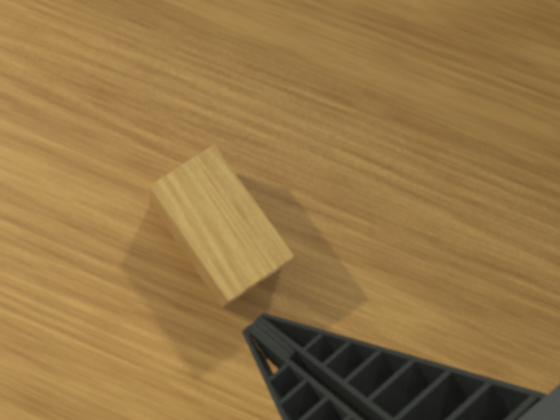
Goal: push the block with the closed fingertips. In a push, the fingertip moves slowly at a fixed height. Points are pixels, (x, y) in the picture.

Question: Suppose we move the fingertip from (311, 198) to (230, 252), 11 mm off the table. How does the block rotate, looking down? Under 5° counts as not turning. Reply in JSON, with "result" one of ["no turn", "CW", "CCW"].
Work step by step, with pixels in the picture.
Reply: In the picture, it goes mostly left.
The center of mass is at (218, 228).
The push's line passes below the center of mass.
Pushing left, below the center of mass, turns it clockwise.
Answer: {"result": "CW"}
